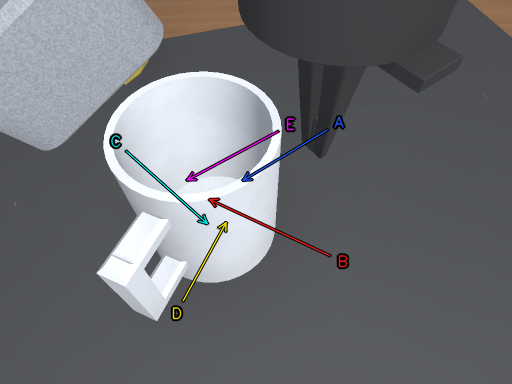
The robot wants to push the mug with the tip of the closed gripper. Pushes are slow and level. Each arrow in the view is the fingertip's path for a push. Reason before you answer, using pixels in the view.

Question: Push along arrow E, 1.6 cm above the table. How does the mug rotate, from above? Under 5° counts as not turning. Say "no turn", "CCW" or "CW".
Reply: Center of mass: (201, 200)
Path: (278, 131) to (187, 179)
Looking along the push, its line passes 2.9 cm right of the center of mass.
Pushing on the right turns it counterclockwise.
Answer: CCW
